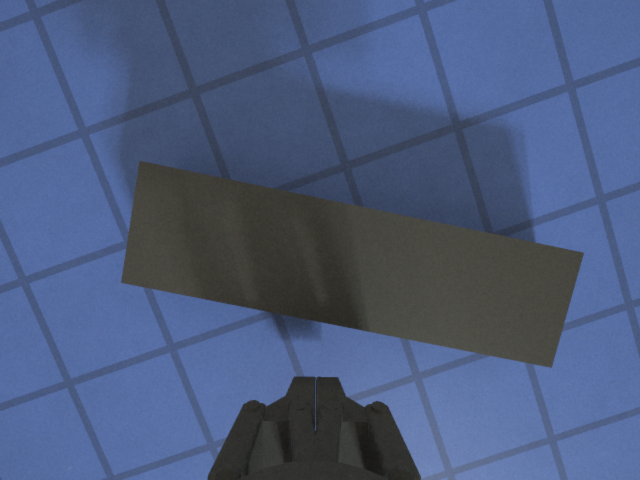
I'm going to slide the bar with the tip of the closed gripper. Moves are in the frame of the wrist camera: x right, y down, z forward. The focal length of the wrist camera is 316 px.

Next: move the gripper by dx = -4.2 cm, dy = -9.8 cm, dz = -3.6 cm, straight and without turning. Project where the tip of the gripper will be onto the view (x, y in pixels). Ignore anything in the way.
(164, 116)

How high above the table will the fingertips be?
4.2 cm

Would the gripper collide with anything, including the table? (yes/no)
yes

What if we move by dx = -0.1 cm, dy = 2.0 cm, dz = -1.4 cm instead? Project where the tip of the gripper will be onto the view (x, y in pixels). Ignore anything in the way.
(311, 476)
